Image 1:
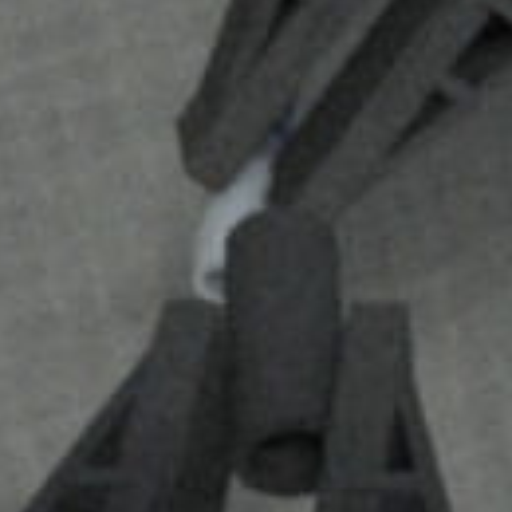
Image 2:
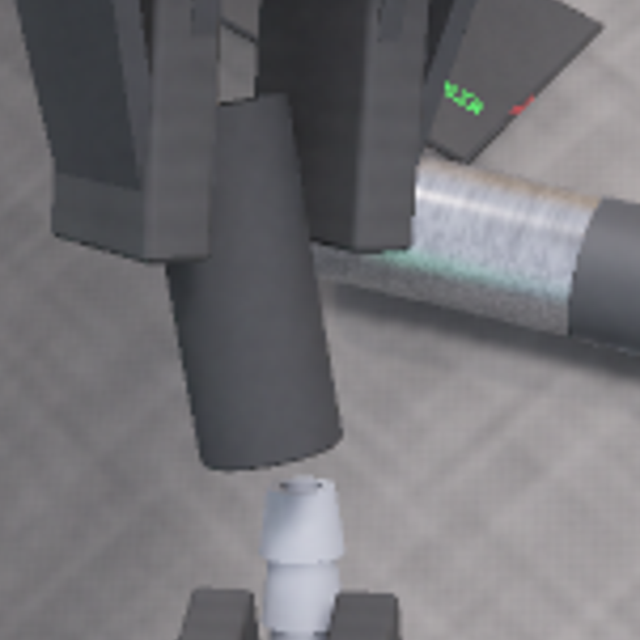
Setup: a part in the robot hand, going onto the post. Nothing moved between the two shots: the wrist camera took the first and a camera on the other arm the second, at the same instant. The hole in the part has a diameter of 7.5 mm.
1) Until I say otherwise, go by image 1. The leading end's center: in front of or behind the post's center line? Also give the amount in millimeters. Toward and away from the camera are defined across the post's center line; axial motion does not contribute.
10.8 mm in front
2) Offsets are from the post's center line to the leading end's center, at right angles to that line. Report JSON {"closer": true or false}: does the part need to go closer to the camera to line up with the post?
{"closer": false}
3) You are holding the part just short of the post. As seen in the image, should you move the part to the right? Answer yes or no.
No
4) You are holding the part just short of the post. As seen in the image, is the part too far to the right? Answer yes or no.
Yes
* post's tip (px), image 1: (219,282)
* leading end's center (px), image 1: (280,246)
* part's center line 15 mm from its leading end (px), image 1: (286,362)
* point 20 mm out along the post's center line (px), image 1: (193,421)
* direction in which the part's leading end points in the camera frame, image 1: [-0.20, -0.75, 0.63]
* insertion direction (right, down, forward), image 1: [-0.07, -0.69, 0.72]
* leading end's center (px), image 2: (272,452)
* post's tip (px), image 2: (300,485)
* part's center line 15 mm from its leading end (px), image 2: (237,255)
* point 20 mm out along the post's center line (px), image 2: (299,241)
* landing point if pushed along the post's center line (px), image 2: (274,524)
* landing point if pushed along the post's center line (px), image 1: (286,209)
